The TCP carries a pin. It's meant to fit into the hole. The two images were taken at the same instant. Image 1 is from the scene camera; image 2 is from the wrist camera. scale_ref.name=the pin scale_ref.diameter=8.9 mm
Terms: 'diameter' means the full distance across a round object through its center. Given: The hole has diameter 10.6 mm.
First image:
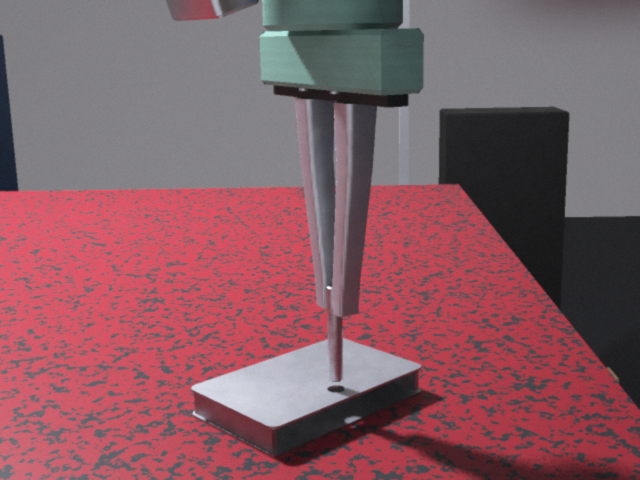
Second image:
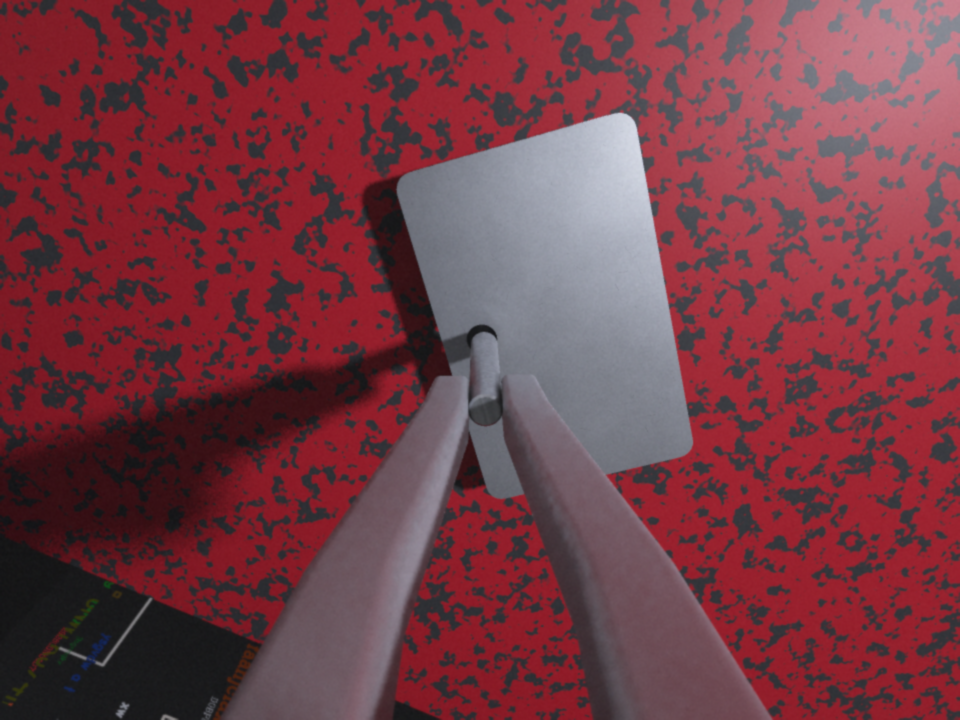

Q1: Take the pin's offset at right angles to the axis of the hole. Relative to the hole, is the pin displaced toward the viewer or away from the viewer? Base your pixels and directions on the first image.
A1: Away from the viewer
